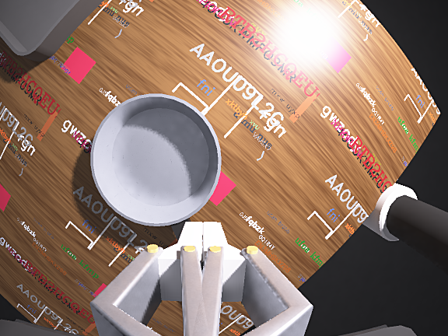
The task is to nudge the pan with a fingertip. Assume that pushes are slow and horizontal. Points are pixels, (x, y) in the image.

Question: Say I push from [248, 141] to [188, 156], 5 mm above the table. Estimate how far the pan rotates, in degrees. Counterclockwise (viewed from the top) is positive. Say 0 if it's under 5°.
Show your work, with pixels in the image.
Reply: In the image, it goes mostly left.
The center of mass is at [159, 164].
The push's line passes through the center of mass.
Pushing left, through the center of mass, slides it with almost no turn.
Answer: 0
